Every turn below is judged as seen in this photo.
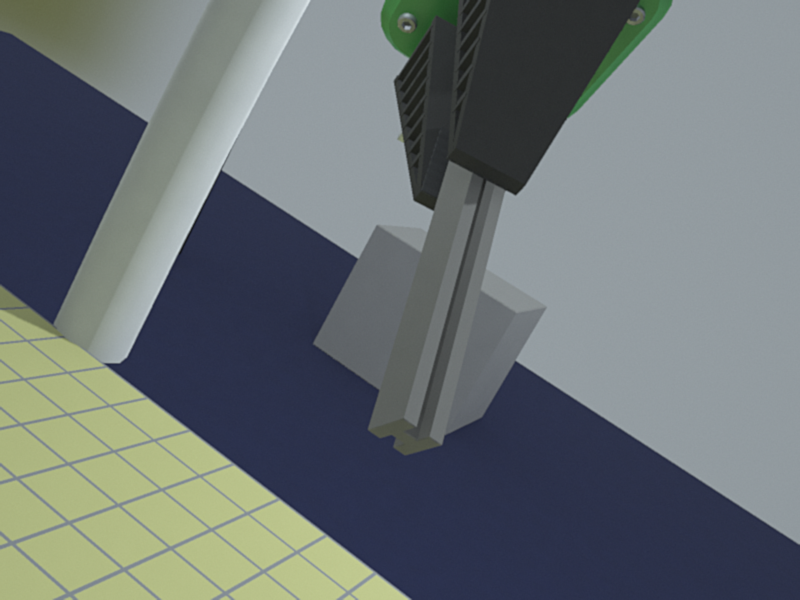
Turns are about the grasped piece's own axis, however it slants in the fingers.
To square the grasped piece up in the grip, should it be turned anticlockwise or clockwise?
anticlockwise

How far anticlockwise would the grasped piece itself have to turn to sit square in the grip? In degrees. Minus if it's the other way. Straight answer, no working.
18
